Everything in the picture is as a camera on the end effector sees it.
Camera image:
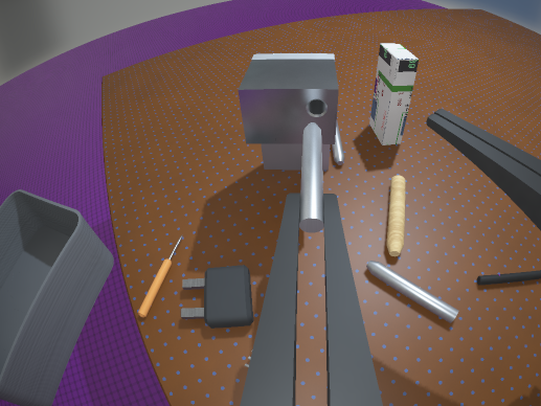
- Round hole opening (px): [316, 108]
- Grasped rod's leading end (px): [312, 126]
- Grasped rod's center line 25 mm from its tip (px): [312, 153]
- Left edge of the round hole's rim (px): [308, 108]
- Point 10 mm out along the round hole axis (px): [316, 117]
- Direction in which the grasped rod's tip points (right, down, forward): [-0.01, -0.69, 0.73]
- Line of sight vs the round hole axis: 31°
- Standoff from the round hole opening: 11.4 mm
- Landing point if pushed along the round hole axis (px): [312, 115]
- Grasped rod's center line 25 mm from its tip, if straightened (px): [312, 153]
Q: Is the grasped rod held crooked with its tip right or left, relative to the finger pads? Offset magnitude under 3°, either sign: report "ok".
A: ok
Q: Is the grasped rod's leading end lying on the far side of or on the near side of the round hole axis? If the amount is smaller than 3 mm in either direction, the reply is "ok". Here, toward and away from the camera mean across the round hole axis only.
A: Far side
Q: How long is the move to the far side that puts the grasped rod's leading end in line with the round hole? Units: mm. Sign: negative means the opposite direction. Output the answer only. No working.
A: -5.5
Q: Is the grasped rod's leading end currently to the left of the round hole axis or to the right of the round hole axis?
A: Left
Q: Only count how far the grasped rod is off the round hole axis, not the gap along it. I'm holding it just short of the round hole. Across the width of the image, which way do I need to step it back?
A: To the right.
